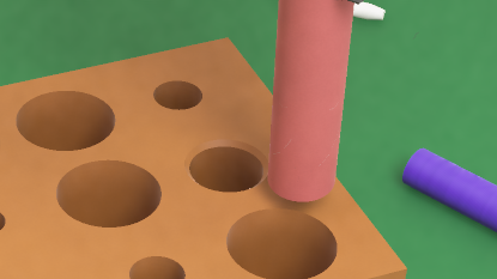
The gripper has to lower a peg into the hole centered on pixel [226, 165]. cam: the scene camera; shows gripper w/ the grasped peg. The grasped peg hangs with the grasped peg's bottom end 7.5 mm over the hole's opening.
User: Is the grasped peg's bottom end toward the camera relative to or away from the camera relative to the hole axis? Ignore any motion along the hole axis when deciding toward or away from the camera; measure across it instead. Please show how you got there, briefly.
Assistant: Bottom at (300,182), hole at (226,165)
Gap along the axis ≈ 7.5 mm
Pushed straight in, it lands at (298,198)
Its miss has a component of 25.7 px toward the camera
Scale that way ≈ 1.65 px/mm
Offset = 25.7 / 1.65 = 15.6 mm
Answer: toward

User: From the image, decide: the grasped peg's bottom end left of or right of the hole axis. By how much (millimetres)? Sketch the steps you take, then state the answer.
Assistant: Bottom at (300,182), hole at (226,165)
Gap along the axis ≈ 7.5 mm
Pushed straight in, it lands at (298,198)
Its miss has a component of 75.3 px right
Scale that way ≈ 2.65 px/mm
Offset = 75.3 / 2.65 = 28.4 mm
Answer: 28.4 mm right

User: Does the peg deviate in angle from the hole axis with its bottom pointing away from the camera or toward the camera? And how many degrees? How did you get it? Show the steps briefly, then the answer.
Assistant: If it were straight, the peg would be seen about 51° from end-on
It's seen about 47° from end-on
Its rear end leans 51 - 47 = 4° toward the camera, so its bottom points away from the camera
Answer: 4° away

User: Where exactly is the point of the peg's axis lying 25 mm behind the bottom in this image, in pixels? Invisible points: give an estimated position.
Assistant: (305,132)

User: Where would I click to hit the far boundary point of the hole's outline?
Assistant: (230,142)

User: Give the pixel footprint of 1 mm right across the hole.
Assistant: 2.6

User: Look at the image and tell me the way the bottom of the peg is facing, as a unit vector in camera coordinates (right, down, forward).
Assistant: [0.08, 0.66, 0.74]

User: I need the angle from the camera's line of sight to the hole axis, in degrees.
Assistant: 52

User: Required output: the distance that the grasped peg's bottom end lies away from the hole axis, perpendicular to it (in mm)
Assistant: 32.4

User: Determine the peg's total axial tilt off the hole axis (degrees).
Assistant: 5
